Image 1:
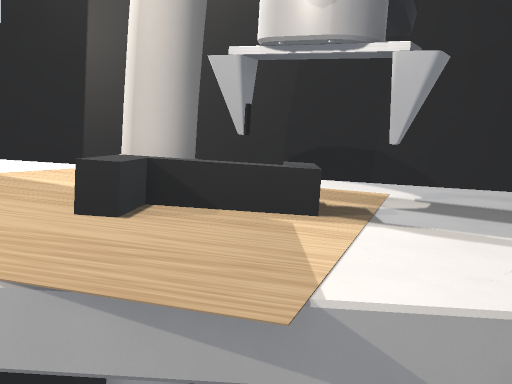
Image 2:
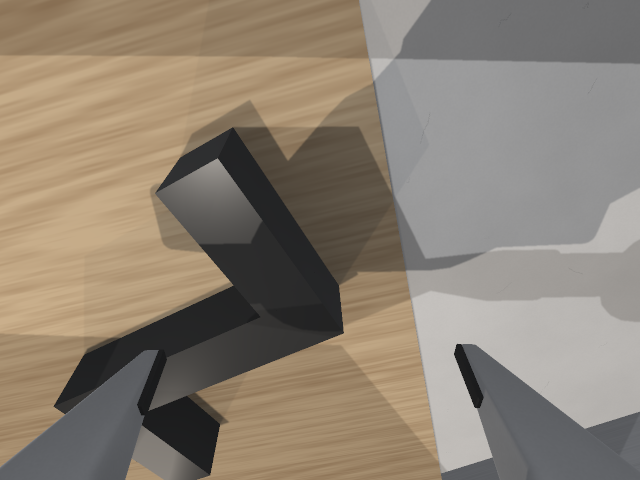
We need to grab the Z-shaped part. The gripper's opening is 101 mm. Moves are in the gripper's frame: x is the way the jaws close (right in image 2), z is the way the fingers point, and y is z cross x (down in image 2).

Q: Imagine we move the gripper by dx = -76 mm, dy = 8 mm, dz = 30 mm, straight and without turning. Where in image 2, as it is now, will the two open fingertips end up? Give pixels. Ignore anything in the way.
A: (5, 315) and (249, 311)

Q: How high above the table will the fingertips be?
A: 19 mm

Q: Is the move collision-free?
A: No.
